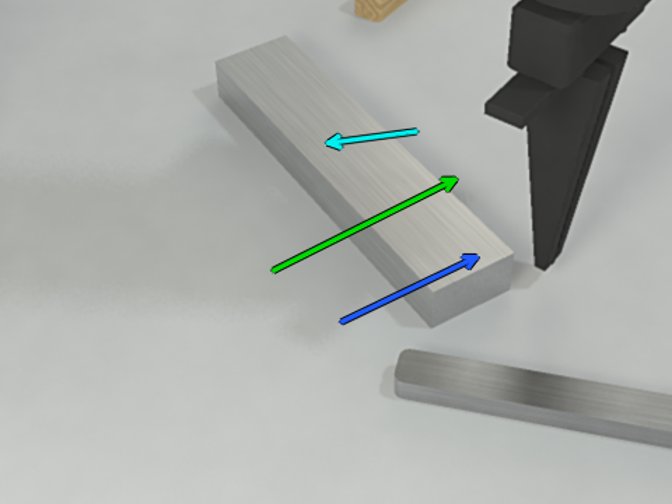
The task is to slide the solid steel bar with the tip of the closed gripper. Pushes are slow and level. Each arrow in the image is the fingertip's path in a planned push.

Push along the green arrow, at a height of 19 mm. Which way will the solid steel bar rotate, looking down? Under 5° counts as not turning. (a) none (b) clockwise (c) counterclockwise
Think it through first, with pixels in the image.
The push goes from (273, 270) to (454, 179).
In the image, it goes mostly right.
The center of mass is at (350, 166). Projected to the push's height, it's at (350, 155).
The push's line passes below the center of mass.
Pushing right, below the center of mass, turns it counterclockwise.
Answer: c
